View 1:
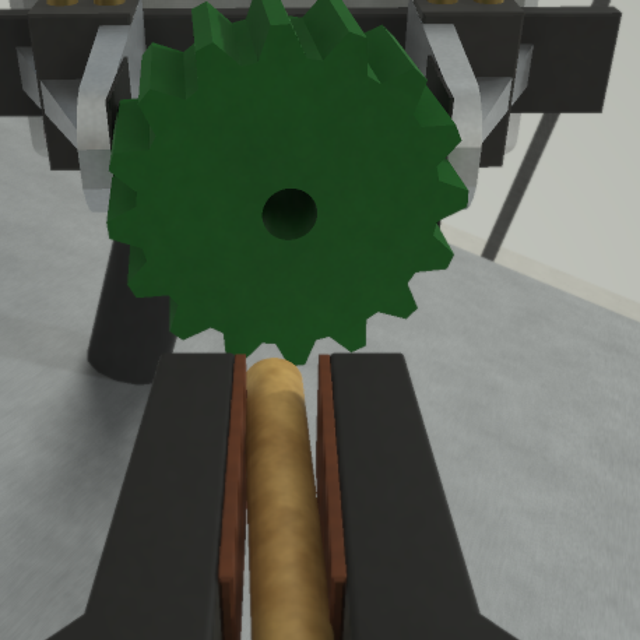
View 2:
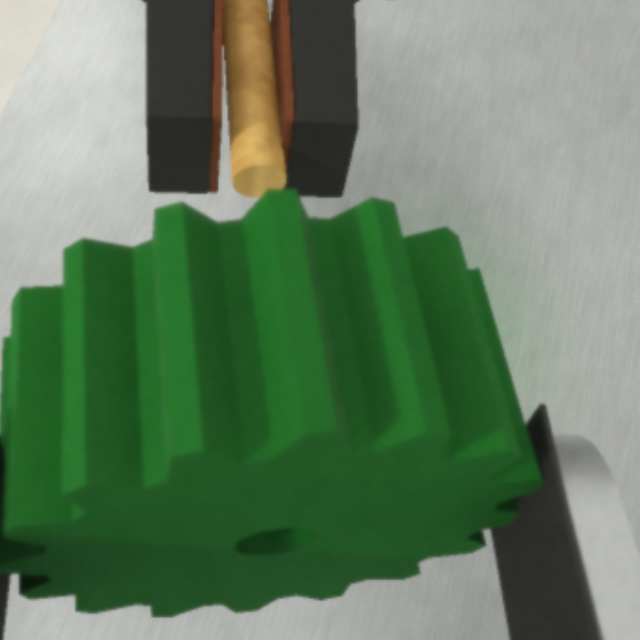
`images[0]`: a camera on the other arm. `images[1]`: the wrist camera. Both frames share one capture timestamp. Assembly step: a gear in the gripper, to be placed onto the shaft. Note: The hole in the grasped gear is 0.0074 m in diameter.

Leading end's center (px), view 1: (289, 214)
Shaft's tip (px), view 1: (273, 382)
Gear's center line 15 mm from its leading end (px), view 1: (278, 172)
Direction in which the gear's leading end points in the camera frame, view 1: [0.10, 0.58, -0.81]
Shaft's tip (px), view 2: (259, 181)
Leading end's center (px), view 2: (249, 330)
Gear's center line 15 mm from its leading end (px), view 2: (266, 472)
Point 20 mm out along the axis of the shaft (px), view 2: (270, 320)
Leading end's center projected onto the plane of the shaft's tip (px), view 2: (235, 135)
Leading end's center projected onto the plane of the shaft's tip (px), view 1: (303, 314)
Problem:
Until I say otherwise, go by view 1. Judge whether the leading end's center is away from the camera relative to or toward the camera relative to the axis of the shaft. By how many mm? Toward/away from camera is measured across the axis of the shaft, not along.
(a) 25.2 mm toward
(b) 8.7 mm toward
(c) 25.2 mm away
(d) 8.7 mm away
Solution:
b
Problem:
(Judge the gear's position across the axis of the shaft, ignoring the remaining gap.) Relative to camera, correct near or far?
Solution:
Far
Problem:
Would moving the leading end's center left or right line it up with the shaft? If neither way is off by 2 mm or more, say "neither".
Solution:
Left
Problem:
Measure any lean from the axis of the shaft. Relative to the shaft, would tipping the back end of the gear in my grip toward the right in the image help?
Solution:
Yes
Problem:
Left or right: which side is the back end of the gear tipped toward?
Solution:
Left
